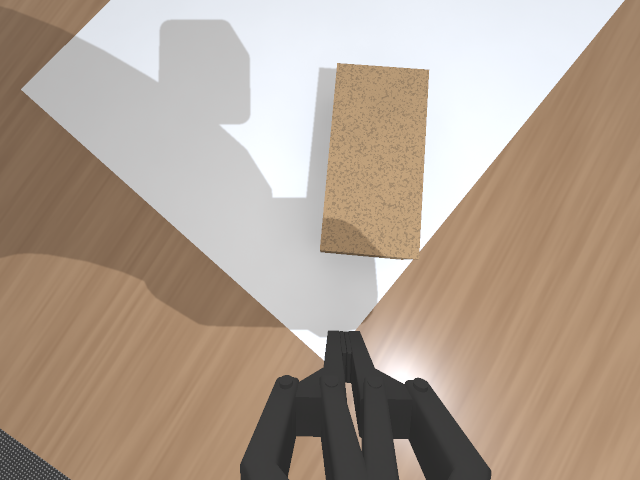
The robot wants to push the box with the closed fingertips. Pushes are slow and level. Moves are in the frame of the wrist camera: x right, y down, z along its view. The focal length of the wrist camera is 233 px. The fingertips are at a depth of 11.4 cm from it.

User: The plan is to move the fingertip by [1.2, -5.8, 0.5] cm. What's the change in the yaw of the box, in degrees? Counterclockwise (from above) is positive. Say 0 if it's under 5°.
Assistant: 0

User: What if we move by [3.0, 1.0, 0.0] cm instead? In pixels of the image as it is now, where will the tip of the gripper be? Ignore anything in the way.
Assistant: [404, 366]
